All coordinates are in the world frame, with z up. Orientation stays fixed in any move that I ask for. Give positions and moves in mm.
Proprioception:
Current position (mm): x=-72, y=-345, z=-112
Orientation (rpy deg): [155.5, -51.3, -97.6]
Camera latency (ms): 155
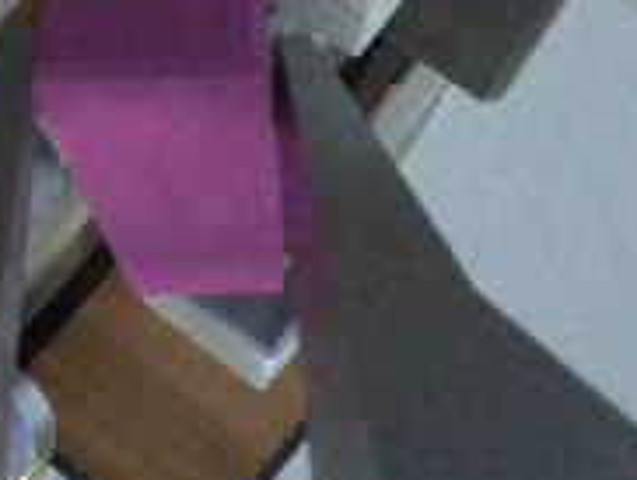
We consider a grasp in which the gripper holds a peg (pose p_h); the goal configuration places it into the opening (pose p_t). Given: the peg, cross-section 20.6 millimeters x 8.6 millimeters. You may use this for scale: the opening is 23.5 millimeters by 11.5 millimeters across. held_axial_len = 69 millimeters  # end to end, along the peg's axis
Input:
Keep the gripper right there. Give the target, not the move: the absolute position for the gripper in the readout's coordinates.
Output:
x=-72, y=-345, z=-112
